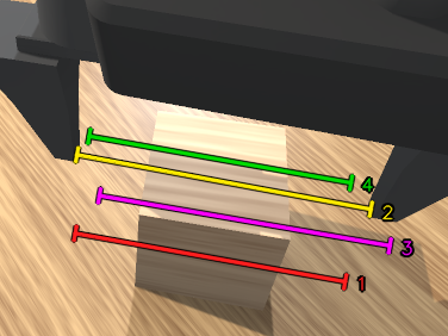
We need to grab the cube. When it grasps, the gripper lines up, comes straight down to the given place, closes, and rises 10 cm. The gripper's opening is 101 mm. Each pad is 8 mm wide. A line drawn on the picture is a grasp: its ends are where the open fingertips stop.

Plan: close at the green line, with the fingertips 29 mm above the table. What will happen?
It's held firmly, and lifts cleanly.
